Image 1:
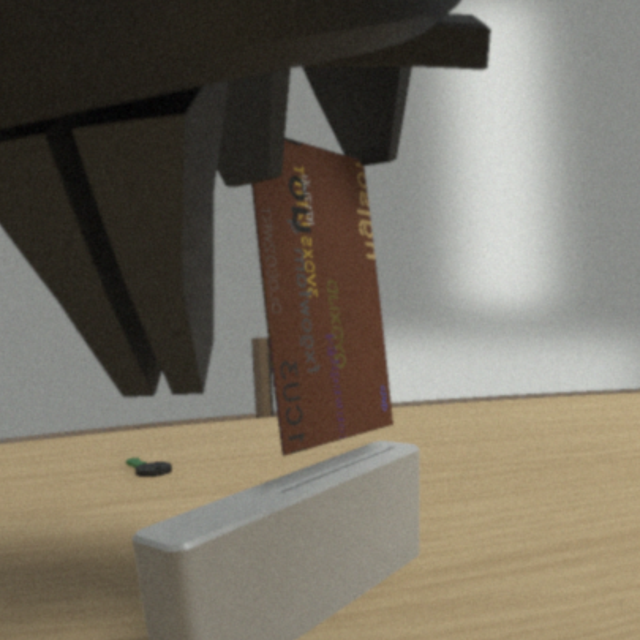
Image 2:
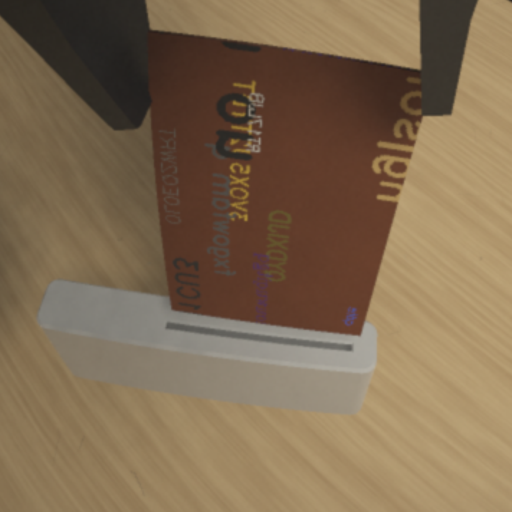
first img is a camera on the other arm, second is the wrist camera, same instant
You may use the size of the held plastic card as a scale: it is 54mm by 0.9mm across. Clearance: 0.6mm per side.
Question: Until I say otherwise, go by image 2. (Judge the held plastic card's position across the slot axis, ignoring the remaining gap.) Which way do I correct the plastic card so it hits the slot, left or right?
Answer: left

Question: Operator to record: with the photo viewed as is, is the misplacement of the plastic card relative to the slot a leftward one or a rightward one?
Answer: Rightward

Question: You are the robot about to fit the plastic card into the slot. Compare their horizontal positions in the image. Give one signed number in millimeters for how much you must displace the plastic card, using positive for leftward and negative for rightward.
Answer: +2 mm

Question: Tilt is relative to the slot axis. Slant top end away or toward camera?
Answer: toward

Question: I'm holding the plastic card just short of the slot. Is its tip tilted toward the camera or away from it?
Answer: Toward the camera.

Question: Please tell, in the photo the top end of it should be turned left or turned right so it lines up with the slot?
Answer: left

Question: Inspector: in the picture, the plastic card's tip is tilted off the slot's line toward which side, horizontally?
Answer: Left
